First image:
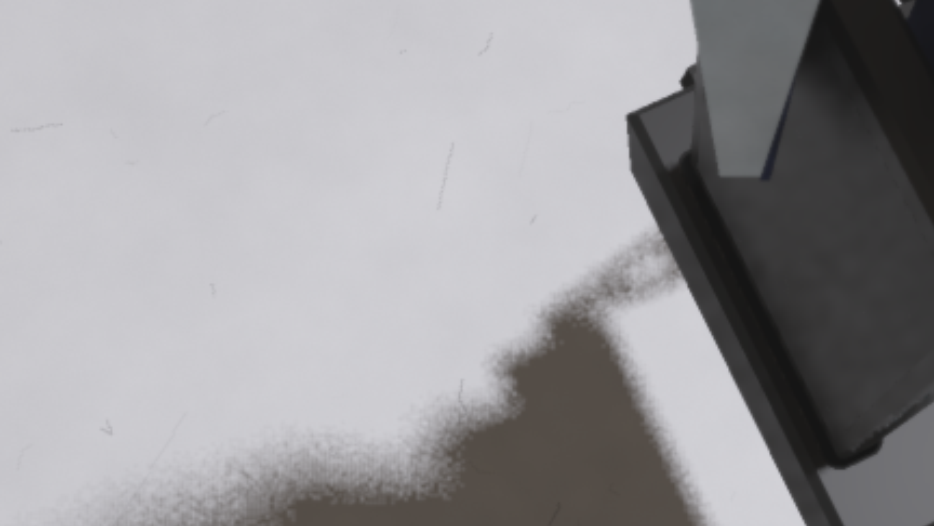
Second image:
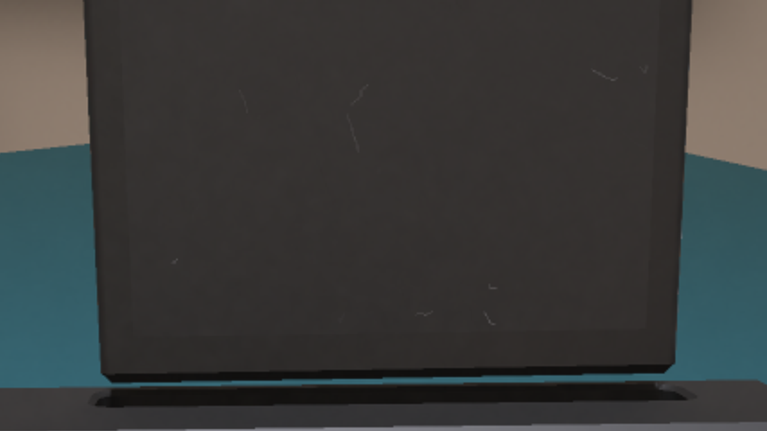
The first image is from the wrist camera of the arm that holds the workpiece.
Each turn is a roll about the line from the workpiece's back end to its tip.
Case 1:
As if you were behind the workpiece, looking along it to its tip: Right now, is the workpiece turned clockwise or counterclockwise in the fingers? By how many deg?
Counterclockwise, 25.4 degrees
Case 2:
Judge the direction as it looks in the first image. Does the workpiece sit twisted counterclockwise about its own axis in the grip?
Yes
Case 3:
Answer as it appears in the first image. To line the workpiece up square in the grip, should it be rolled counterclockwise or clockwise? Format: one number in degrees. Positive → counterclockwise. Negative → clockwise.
-25.4
